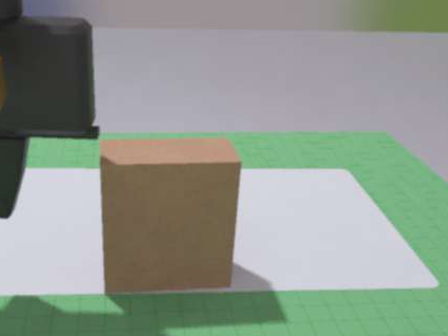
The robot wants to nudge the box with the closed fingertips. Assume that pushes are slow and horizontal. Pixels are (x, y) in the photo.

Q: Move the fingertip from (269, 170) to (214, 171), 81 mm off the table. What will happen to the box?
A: It slides along with almost no turn.
